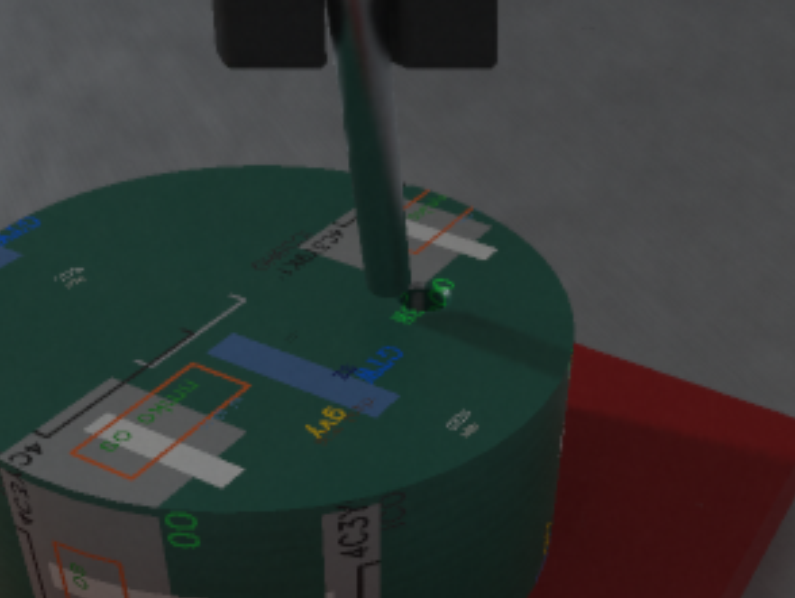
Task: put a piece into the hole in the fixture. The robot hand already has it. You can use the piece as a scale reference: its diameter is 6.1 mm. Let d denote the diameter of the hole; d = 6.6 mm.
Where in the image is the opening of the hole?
(424, 296)

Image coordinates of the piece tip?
(388, 280)

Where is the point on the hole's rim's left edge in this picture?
(400, 295)

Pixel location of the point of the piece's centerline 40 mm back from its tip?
(359, 33)

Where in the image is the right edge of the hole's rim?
(447, 296)

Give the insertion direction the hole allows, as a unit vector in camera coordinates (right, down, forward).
[-0.08, 0.75, 0.66]

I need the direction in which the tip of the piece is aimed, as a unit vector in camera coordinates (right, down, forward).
[-0.03, 0.47, 0.88]

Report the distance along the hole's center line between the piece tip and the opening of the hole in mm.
3.7 mm

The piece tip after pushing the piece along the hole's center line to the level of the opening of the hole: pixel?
(388, 303)

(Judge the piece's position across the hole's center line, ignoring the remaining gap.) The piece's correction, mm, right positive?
4.8 mm

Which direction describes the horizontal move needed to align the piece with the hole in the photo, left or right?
Right

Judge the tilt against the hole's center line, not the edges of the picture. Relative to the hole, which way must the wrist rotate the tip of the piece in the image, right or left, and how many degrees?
Left, 4 degrees

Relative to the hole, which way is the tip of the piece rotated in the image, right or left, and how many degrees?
Right, 4 degrees

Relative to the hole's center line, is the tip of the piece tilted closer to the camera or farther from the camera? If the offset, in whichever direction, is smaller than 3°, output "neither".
Farther

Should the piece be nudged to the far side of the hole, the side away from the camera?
Yes
